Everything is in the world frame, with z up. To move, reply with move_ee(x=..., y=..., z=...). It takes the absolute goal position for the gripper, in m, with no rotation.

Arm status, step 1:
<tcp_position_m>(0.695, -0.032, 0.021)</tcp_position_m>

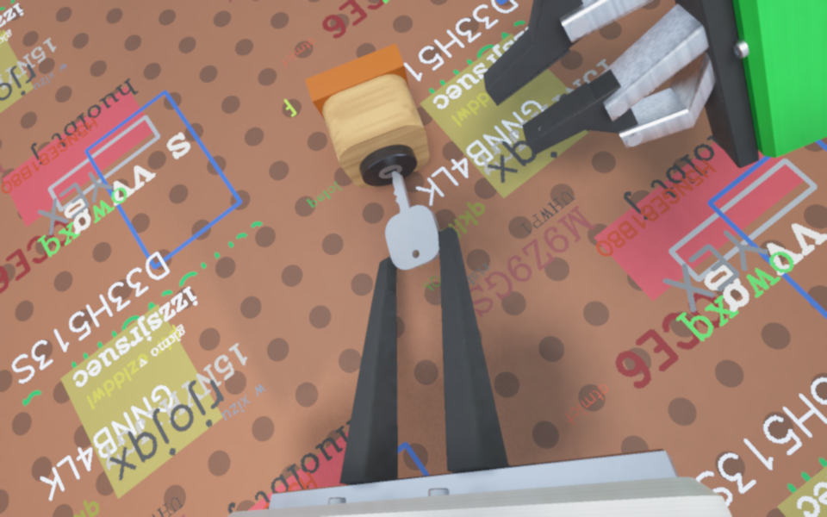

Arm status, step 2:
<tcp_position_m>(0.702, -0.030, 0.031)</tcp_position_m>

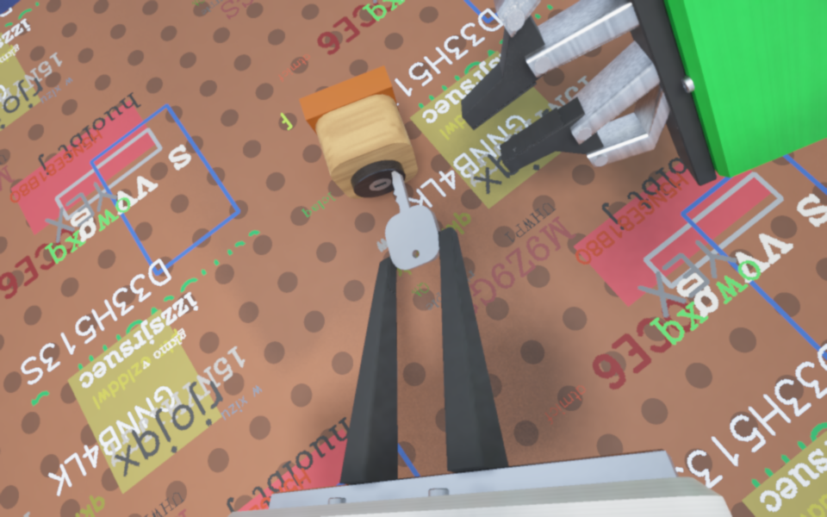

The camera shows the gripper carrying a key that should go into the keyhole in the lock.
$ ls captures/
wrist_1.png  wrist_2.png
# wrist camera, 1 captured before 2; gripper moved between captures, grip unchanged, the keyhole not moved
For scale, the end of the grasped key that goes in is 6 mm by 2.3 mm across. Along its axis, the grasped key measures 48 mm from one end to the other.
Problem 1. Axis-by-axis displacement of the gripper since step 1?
(0.007, 0.002, 0.010)
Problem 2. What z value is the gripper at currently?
0.031 m
